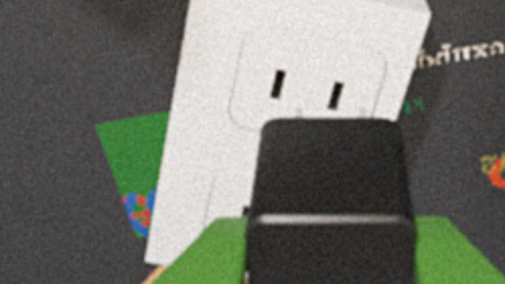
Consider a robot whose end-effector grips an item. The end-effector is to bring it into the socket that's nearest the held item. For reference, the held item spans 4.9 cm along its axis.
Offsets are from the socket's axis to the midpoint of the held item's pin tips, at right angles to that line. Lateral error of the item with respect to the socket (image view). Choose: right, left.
Right
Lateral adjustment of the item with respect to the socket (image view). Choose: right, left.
Left
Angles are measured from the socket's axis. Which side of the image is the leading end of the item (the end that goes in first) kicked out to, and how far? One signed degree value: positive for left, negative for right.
-3°
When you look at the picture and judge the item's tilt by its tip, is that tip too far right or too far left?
The tip is too far right.
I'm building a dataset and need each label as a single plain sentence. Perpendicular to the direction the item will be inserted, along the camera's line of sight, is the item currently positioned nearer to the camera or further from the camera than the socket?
It is positioned further from the camera.
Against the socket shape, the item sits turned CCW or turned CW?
CCW
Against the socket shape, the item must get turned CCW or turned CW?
CW
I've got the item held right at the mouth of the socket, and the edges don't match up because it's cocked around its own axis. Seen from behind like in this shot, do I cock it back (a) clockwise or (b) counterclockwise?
a
